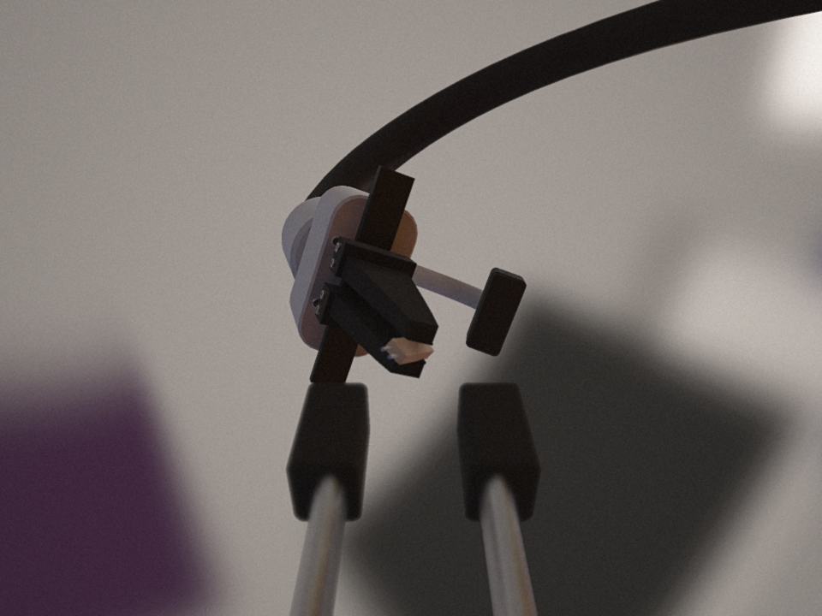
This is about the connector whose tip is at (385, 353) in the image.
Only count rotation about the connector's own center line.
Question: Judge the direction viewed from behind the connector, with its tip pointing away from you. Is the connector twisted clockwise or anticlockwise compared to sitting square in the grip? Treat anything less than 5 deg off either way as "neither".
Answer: Anticlockwise

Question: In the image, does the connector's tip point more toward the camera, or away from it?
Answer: Toward

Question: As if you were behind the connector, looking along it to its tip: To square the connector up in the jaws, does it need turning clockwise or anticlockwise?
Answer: Clockwise

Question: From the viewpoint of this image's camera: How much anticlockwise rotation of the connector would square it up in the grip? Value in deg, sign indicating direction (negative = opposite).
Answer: 21

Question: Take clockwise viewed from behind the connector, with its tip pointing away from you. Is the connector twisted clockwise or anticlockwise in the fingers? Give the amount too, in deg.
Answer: Anticlockwise, 21 deg
